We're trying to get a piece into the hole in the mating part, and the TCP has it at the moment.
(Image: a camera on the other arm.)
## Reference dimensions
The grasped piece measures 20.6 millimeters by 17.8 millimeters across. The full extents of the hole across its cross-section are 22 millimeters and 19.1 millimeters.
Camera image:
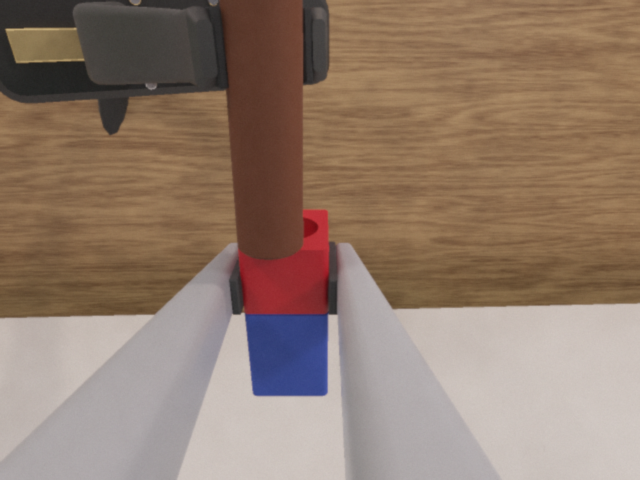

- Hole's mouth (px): (287, 227)
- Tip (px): (270, 247)
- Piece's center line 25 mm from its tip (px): (267, 155)
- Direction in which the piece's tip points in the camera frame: [-0.02, 0.91, 0.41]
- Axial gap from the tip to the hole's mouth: 0 mm
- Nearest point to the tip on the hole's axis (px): (287, 226)
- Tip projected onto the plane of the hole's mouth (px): (270, 248)
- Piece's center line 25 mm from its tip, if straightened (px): (265, 156)

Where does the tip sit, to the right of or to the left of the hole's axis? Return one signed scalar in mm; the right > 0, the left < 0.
-5

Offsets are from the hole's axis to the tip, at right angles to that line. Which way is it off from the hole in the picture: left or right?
Left

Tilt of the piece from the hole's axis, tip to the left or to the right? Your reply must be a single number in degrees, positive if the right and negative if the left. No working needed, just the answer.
-1

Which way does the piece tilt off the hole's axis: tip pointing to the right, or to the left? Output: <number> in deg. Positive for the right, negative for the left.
-1

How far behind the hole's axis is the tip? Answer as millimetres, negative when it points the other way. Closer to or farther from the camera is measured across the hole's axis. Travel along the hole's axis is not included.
-14

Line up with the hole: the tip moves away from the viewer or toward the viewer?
Away
